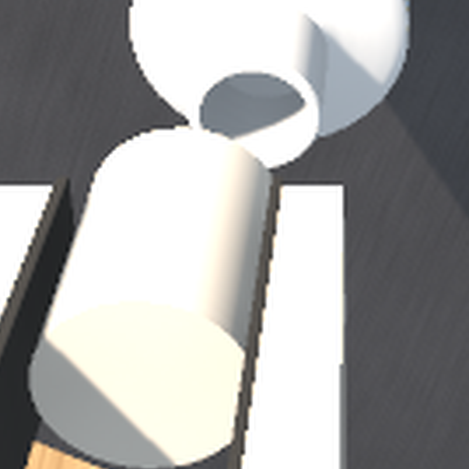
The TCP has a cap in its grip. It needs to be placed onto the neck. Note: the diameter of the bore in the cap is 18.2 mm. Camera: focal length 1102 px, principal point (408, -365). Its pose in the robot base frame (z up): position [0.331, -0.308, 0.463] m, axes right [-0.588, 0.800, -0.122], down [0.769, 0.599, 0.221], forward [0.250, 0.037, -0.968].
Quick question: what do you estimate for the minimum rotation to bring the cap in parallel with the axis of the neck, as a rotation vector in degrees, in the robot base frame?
[0, 0, 0]
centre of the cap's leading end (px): (186, 203)
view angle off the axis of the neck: 42°

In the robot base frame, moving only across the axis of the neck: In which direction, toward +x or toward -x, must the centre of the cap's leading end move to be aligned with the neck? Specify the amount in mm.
-x, 3 mm
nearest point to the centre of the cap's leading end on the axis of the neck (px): (237, 205)
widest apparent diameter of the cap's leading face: 189 px
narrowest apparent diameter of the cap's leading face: 148 px

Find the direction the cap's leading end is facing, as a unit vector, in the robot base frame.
[0.00, -0.15, -0.99]
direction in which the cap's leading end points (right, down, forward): [0.00, -0.31, 0.95]
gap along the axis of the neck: 14 mm
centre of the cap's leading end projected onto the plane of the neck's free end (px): (208, 114)
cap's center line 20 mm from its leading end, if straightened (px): (148, 363)
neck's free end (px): (254, 117)
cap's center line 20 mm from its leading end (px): (148, 363)
